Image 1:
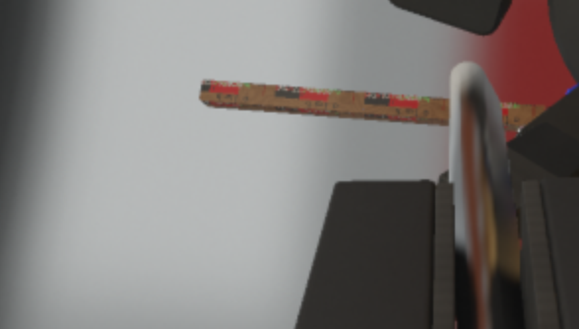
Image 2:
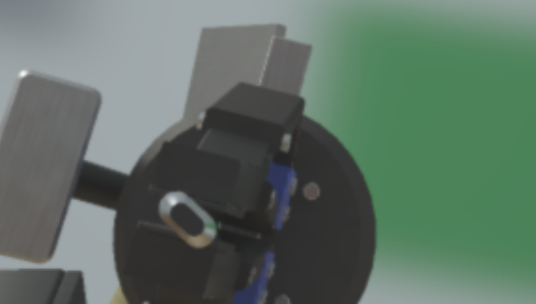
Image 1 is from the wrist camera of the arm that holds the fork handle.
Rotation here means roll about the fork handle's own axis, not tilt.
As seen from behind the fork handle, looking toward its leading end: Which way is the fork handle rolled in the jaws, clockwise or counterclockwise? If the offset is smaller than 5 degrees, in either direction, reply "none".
counterclockwise
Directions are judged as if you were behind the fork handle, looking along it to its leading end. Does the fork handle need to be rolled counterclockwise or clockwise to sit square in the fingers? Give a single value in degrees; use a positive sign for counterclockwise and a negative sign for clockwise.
-26.9
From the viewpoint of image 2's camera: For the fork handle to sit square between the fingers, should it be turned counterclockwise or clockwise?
counterclockwise
